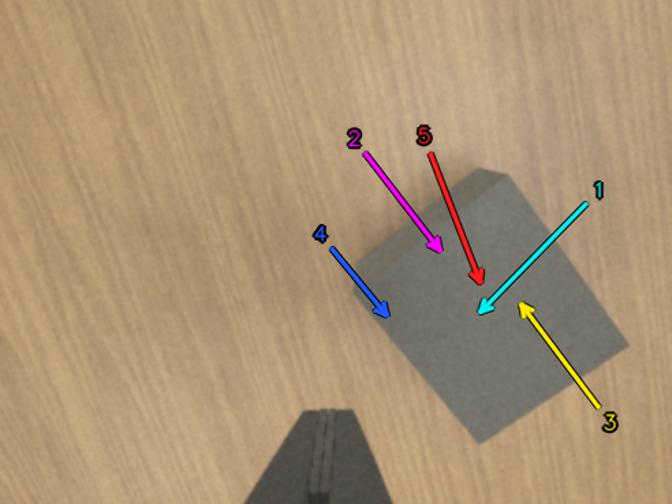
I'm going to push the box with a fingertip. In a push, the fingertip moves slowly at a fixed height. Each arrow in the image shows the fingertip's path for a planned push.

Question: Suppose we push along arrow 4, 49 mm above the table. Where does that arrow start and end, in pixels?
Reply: From [332, 249] to [386, 315]

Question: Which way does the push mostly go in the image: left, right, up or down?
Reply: down

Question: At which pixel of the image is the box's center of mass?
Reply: [478, 299]

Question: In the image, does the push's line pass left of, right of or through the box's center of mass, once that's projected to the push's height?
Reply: Left of it

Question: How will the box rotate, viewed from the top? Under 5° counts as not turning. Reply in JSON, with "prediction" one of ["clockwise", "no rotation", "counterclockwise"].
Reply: {"prediction": "counterclockwise"}
